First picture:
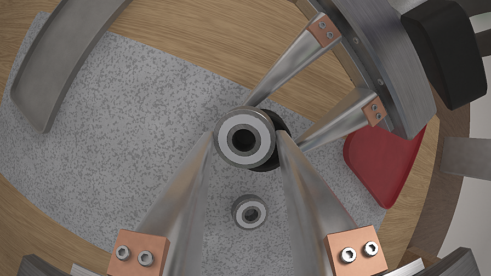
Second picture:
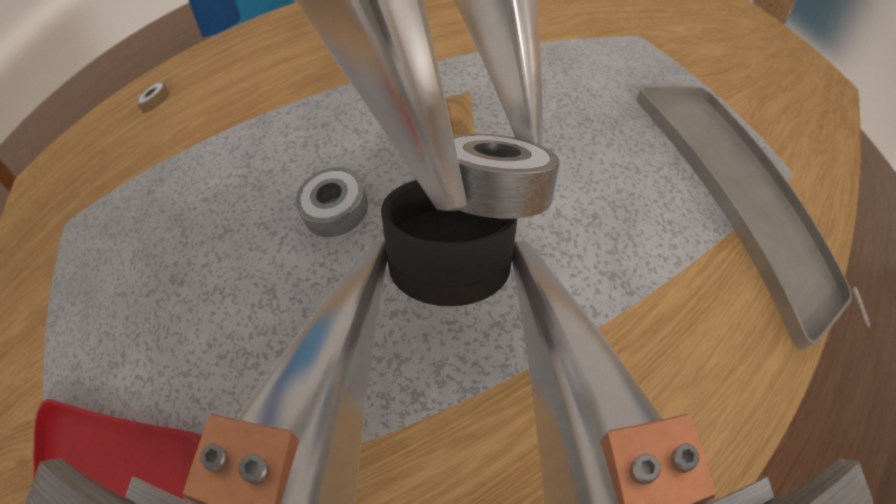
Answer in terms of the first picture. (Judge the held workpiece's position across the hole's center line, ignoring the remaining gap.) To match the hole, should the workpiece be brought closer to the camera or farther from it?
Farther
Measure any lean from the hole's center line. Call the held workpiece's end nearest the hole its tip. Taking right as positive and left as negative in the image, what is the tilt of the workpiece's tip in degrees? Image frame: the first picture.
5°
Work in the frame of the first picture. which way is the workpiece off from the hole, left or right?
left
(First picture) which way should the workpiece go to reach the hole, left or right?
right
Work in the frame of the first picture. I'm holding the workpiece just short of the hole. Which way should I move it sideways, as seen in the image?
Right.
